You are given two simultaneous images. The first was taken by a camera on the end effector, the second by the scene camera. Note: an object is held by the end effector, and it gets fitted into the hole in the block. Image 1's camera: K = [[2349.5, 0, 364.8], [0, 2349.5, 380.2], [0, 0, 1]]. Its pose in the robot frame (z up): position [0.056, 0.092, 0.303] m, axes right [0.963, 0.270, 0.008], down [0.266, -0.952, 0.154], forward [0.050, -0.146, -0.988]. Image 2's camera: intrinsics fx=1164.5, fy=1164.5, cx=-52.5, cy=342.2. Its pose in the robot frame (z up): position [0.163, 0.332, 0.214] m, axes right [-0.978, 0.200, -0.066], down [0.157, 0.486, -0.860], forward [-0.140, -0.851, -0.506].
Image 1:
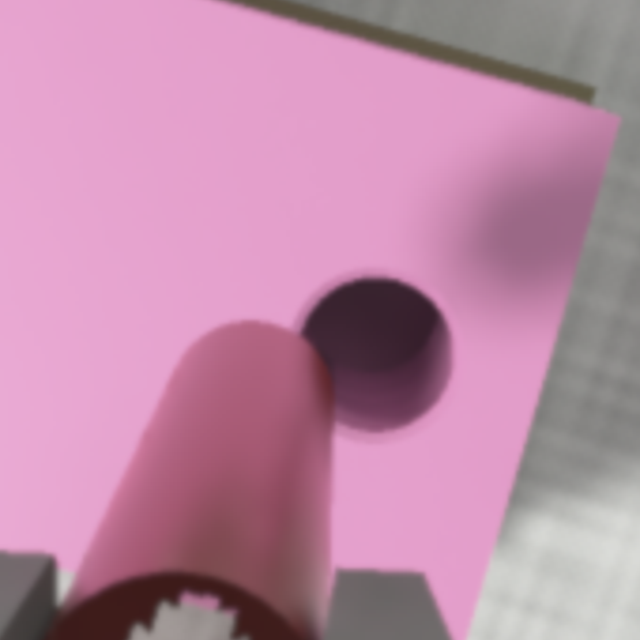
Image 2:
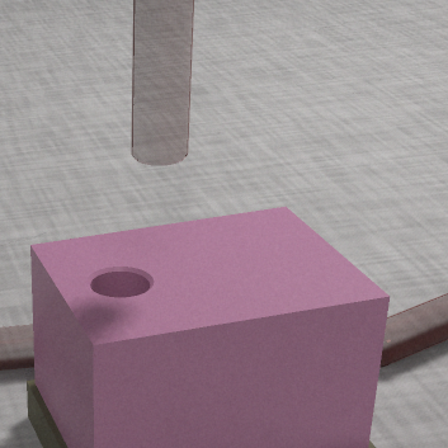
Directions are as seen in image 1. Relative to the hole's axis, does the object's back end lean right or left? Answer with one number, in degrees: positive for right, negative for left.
0

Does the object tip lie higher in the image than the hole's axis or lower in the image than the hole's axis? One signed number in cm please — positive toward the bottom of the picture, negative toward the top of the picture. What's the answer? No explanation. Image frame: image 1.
-0.1

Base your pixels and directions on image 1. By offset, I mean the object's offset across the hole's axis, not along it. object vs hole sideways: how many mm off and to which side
12 mm, left

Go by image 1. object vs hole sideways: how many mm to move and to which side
12 mm, right
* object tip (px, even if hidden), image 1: (251,401)
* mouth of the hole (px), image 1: (375,356)
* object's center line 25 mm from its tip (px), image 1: (238,453)
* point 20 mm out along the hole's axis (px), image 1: (378,386)
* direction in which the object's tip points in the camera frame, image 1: [-0.01, -0.15, 0.99]
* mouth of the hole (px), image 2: (120,281)
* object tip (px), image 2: (159,156)
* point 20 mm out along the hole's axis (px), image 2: (120,215)
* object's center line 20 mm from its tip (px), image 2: (161,82)
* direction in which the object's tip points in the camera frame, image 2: [0.07, 0.86, 0.51]
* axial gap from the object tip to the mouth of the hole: 3.4 cm
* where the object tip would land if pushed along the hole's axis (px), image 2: (156,271)
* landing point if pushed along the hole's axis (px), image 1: (264,347)
